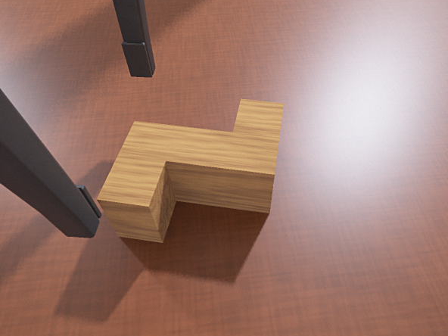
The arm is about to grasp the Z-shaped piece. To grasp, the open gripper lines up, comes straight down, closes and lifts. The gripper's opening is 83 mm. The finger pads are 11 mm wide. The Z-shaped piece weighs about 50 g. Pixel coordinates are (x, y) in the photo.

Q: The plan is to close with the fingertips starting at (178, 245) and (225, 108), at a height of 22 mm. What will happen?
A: It's held firmly, and lifts cleanly.
